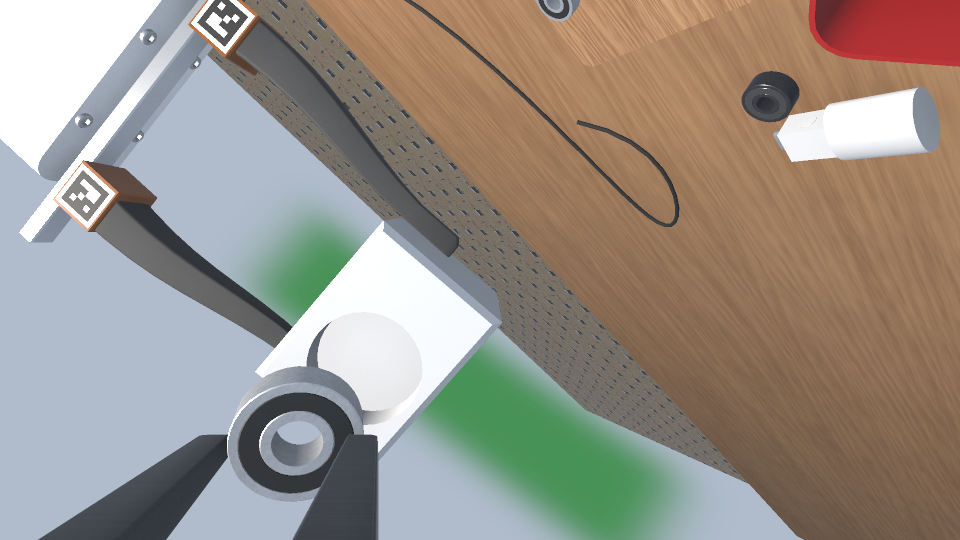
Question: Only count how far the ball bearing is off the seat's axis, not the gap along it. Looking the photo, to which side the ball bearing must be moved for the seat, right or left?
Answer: Right
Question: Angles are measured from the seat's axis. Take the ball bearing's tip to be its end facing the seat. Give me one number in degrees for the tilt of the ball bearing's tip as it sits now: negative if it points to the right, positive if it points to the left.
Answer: +14°
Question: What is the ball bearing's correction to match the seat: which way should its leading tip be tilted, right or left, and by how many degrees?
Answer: Right, 14 degrees
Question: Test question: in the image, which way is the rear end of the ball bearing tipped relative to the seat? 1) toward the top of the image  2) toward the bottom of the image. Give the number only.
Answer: 2
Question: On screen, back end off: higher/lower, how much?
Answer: Lower, 6°
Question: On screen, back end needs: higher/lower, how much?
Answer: Higher, 6°
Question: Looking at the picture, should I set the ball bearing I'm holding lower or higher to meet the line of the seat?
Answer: higher
